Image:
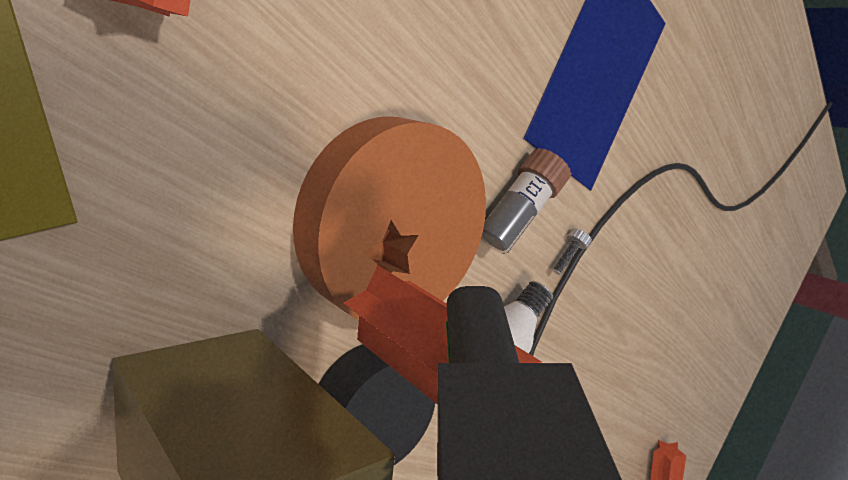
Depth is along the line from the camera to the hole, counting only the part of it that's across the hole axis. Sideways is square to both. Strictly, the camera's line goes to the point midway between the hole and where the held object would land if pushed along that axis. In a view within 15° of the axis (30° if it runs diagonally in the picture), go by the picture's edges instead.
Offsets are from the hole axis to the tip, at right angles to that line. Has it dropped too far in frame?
Yes

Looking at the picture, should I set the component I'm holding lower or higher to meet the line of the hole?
higher

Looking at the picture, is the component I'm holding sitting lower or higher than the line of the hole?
lower

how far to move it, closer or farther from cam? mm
farther, 21 mm

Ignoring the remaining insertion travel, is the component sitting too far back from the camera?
No.

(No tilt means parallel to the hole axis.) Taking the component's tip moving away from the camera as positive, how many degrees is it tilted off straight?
-1.9°

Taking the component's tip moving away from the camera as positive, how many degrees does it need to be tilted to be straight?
1.9°

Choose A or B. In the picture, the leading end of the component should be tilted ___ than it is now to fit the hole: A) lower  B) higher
A

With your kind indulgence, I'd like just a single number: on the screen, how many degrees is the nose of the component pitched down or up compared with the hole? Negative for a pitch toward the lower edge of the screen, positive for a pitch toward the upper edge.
+2.3°
